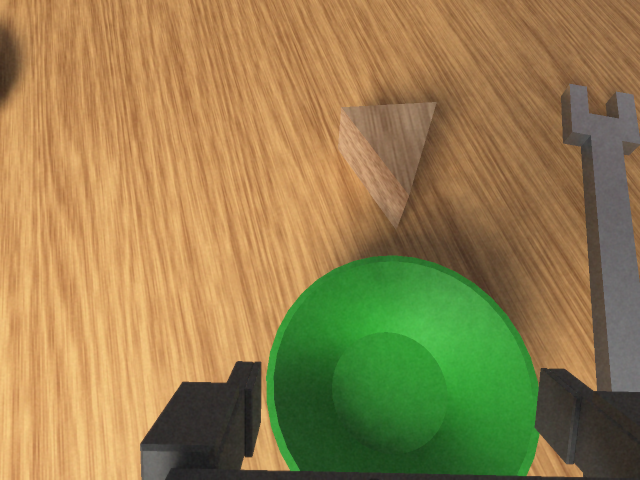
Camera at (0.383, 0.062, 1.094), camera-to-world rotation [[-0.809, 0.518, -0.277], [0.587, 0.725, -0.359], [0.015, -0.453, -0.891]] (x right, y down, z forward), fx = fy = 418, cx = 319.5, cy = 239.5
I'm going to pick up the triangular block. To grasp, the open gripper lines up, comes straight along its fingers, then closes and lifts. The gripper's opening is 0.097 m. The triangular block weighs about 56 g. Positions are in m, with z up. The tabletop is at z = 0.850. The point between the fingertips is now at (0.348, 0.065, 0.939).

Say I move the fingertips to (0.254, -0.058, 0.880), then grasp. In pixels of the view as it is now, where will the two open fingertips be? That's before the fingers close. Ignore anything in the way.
(292, 151) and (442, 154)

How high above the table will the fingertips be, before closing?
0.030 m

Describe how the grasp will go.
It's held firmly, and lifts cleanly.

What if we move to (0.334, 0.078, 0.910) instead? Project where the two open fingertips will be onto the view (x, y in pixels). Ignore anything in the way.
(315, 407) and (551, 412)

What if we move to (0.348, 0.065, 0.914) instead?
(268, 399) and (507, 404)

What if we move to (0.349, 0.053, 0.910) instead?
(252, 377) and (481, 383)

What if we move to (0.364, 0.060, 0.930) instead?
(220, 409) and (486, 415)
